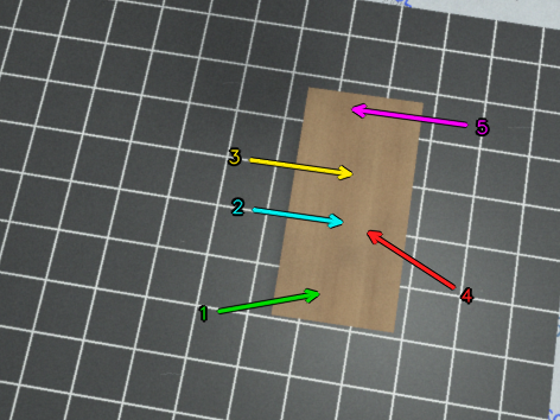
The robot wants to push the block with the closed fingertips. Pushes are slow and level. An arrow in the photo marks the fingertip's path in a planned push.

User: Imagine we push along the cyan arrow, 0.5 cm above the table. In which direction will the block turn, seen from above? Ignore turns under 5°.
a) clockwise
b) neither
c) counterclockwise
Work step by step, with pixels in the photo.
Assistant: The push goes from (254, 209) to (340, 222).
In the photo, it goes mostly right.
The center of mass is at (349, 216). Projected to the push's height, it's at (348, 224).
The push's line passes through the center of mass.
Pushing right, through the center of mass, slides it with almost no turn.
Answer: b
